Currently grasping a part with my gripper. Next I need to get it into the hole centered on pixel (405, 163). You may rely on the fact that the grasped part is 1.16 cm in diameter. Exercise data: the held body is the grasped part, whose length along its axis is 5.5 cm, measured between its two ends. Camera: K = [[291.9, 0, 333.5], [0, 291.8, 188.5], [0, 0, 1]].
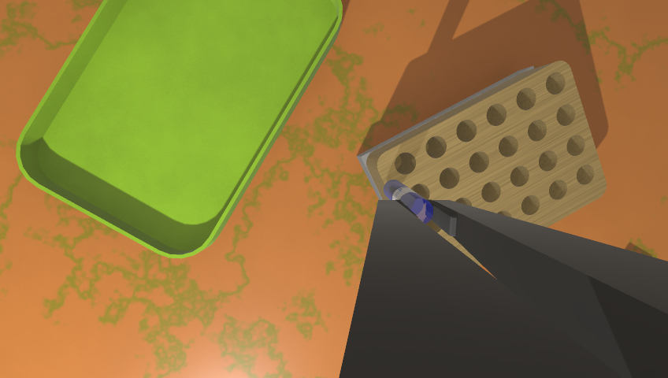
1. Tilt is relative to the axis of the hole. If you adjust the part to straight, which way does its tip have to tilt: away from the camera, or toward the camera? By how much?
Toward the camera, 7 degrees

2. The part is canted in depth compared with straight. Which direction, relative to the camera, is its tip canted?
Away from the camera

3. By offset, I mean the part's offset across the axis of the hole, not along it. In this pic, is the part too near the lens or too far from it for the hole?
Too near

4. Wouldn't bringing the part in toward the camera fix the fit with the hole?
No

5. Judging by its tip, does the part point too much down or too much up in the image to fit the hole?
up

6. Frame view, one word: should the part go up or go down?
up

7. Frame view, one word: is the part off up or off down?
down
